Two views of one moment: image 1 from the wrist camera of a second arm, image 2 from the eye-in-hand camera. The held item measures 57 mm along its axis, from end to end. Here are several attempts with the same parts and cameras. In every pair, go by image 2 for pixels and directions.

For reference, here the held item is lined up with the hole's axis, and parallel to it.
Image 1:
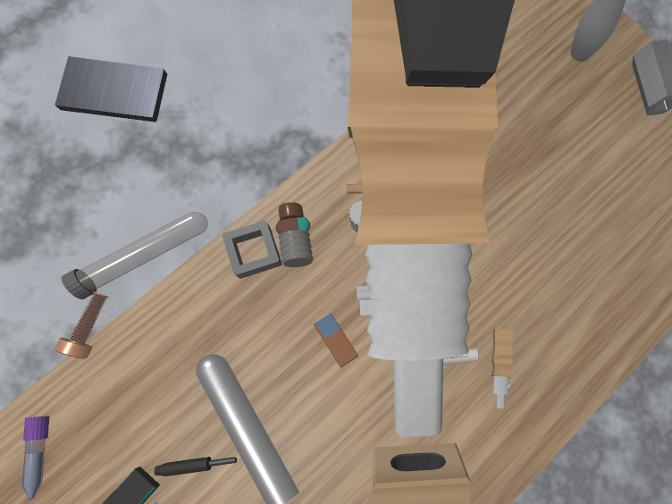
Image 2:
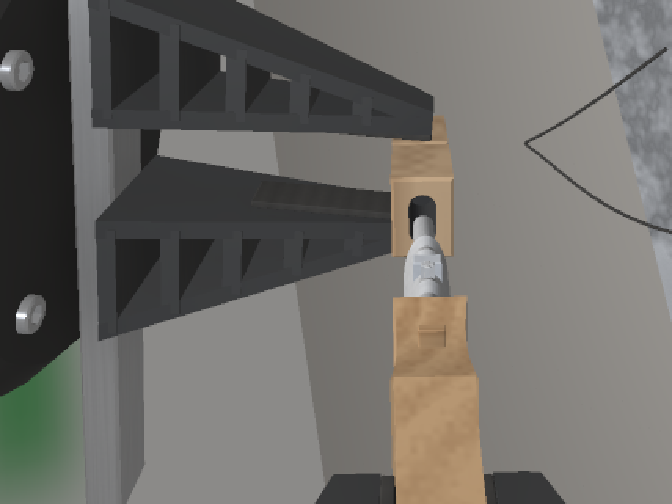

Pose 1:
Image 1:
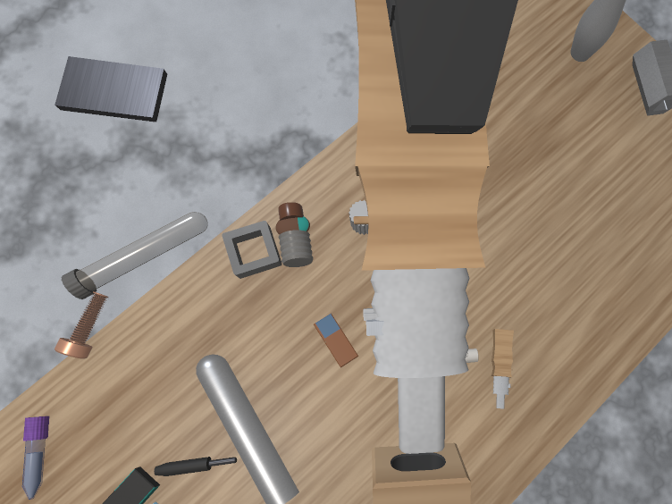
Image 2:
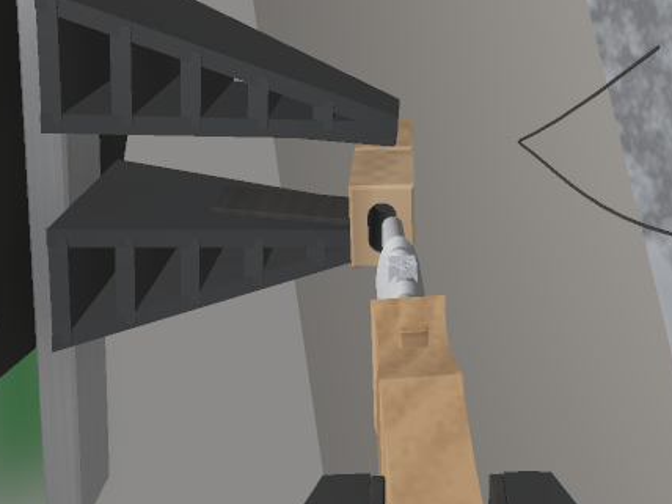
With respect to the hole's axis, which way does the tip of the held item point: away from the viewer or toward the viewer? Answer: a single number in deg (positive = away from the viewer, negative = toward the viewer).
1

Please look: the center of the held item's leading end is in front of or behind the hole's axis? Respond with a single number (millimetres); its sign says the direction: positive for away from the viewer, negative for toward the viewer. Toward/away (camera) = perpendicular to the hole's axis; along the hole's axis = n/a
0.6

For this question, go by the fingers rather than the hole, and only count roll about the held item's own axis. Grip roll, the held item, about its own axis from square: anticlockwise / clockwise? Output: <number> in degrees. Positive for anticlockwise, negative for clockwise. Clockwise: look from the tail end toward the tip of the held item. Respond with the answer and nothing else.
0

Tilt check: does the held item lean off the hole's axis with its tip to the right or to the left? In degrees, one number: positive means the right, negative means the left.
-5

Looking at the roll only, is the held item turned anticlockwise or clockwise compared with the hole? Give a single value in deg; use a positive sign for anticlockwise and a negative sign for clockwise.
0
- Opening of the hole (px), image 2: [382, 228]

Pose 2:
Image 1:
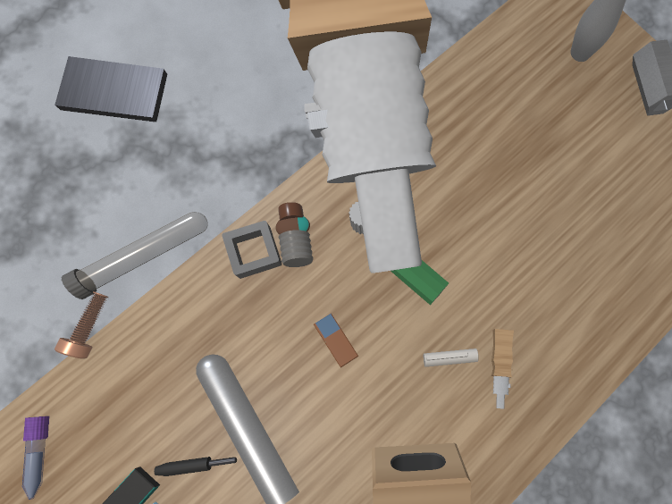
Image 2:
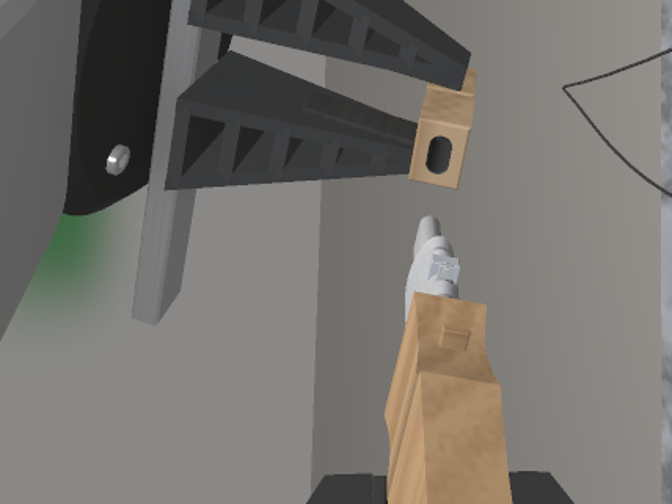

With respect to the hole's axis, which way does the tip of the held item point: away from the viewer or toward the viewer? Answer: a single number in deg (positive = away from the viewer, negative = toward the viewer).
8

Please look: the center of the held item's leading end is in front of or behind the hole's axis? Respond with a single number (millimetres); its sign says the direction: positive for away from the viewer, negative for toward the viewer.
-2.5

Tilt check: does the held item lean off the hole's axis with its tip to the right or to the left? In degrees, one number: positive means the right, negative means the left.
-7

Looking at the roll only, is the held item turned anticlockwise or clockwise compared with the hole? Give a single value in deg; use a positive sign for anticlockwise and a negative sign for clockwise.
-3
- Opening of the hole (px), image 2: [438, 155]

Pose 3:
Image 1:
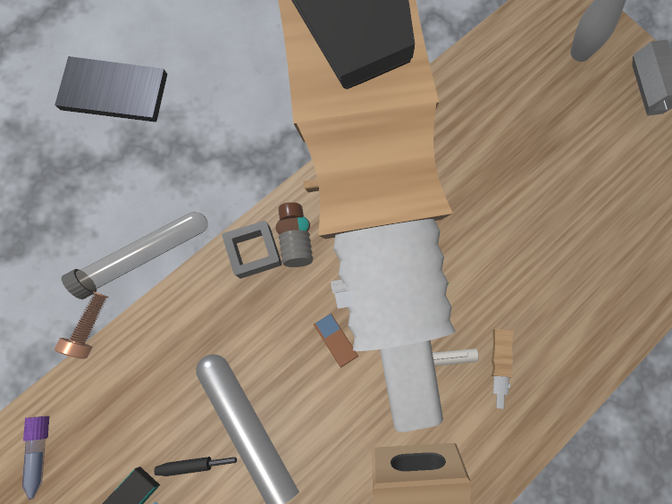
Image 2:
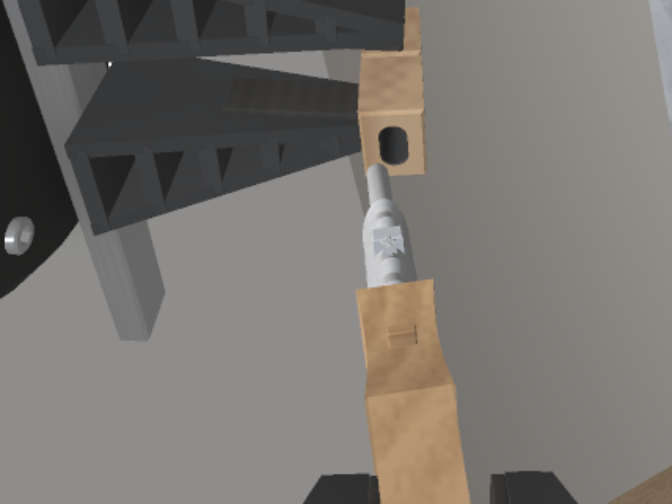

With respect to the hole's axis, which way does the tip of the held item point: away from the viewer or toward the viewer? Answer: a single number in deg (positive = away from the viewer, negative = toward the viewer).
9

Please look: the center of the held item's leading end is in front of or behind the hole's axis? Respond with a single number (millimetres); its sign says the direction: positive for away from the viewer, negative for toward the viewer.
0.0

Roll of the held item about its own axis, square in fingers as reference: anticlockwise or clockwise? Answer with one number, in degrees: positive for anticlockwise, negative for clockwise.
3

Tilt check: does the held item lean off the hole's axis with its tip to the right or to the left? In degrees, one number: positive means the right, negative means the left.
-6

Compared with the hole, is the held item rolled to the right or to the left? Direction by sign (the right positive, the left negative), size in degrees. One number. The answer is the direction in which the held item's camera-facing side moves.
0
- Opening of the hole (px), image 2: [393, 146]
